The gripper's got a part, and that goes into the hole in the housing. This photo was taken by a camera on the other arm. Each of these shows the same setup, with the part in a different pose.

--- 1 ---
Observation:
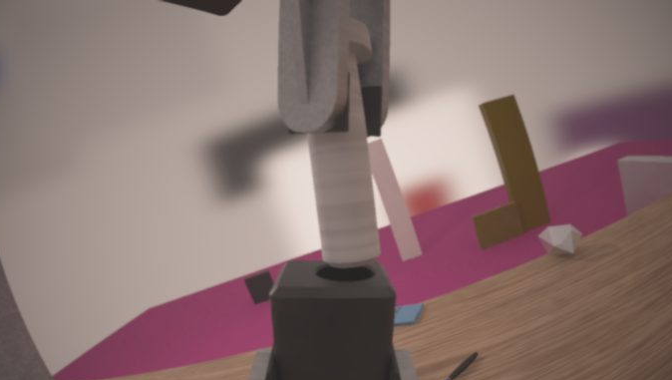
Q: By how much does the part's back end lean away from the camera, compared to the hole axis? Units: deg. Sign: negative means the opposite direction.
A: +3.3
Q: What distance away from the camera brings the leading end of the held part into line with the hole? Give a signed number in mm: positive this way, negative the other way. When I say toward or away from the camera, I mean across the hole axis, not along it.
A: +1.7
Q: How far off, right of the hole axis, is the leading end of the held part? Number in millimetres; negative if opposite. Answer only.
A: +2.2
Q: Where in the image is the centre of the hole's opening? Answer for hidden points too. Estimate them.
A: x=345, y=270

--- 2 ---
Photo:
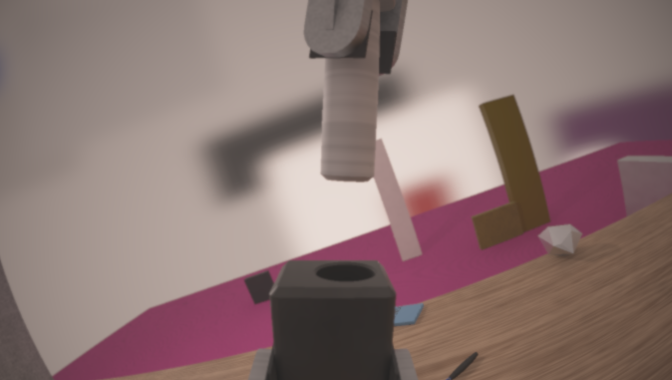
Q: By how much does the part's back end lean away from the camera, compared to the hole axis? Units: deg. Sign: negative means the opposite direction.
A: -1.4
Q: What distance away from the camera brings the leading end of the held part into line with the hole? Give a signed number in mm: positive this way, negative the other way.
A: -10.4
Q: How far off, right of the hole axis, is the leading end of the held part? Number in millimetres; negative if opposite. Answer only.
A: +0.3
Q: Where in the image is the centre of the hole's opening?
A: x=345, y=270

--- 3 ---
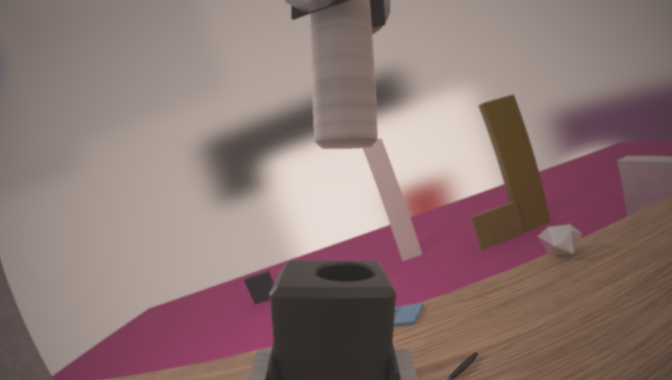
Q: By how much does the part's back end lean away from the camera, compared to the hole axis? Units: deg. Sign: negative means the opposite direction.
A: +0.7
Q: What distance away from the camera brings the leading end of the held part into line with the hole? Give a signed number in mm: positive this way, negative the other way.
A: +6.4
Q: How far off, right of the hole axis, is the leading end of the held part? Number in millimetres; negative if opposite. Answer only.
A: +0.1
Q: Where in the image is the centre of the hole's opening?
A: x=345, y=270

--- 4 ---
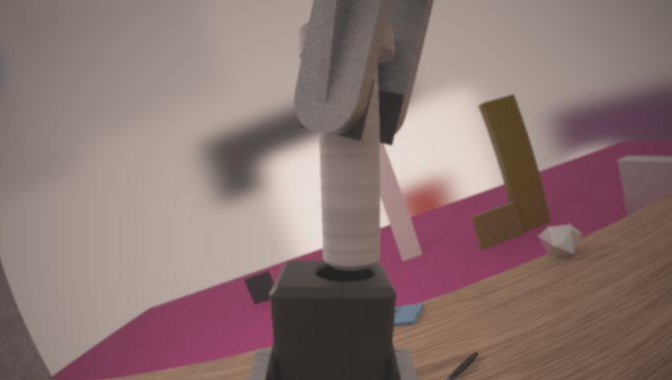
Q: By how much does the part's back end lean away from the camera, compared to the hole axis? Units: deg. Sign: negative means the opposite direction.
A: -2.3
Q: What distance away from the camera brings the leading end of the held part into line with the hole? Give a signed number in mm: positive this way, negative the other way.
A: -0.3
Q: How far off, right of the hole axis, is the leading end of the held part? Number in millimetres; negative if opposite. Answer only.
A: +2.0
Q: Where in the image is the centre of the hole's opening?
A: x=345, y=270

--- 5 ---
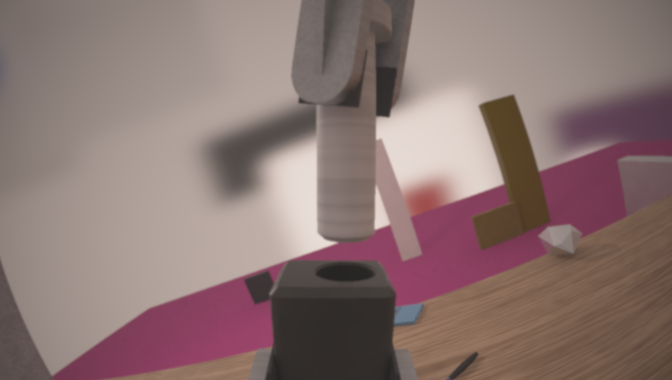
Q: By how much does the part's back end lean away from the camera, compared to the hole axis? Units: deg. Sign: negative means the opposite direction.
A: 0.0
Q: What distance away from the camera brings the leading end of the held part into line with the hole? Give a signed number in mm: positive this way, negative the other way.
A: 0.0
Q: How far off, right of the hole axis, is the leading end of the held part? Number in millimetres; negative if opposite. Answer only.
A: 0.0
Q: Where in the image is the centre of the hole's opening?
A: x=345, y=270

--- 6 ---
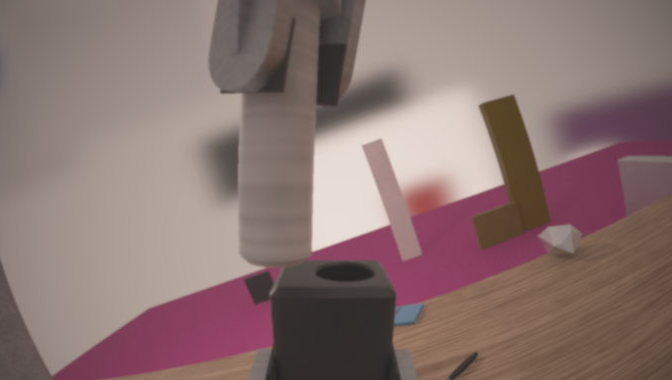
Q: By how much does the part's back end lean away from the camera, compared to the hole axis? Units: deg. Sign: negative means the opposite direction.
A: +2.2
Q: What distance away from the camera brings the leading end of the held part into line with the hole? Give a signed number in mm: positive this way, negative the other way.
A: +22.8
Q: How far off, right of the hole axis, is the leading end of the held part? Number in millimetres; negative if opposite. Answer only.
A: -20.2
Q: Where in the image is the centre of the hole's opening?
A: x=345, y=270

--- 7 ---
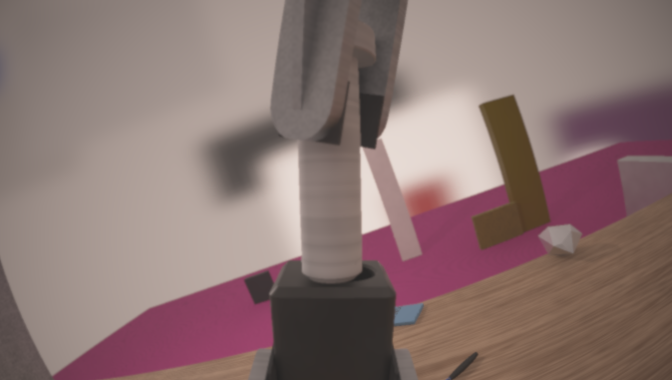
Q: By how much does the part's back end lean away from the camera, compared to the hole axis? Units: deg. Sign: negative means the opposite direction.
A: +2.0
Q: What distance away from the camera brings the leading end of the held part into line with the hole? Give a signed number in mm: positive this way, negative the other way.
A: +6.4
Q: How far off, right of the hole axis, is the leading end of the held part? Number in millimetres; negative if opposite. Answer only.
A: -4.2
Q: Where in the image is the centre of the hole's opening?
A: x=345, y=270

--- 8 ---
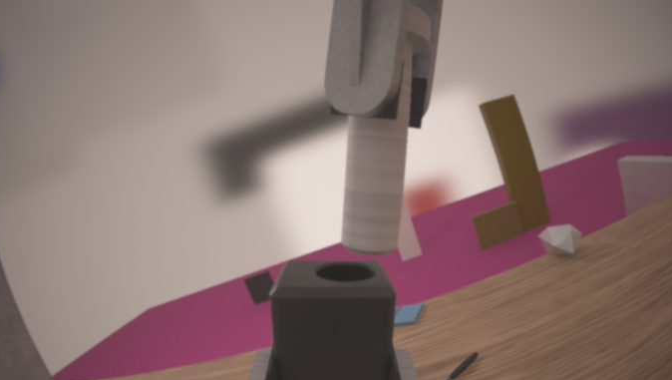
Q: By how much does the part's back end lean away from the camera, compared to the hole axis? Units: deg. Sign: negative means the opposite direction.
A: -2.1
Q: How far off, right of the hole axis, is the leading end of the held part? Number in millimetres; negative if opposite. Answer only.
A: +7.6
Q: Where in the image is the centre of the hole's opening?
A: x=345, y=270
